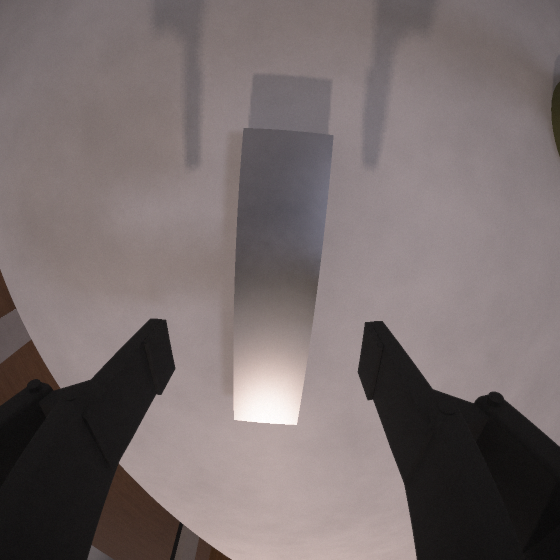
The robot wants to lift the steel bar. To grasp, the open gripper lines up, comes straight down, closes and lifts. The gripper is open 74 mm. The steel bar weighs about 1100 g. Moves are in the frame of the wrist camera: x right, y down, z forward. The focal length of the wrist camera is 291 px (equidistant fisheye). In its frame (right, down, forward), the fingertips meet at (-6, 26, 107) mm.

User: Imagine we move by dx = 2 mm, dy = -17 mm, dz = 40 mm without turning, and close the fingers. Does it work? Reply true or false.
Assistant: true
